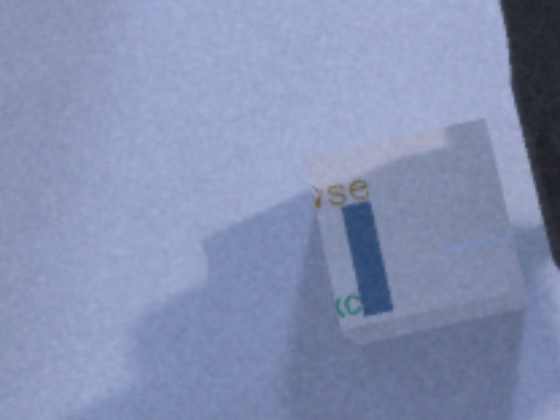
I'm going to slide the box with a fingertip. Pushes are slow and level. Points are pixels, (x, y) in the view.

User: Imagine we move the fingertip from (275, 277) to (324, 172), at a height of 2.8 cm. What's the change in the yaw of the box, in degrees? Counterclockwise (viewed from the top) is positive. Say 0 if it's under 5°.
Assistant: -14
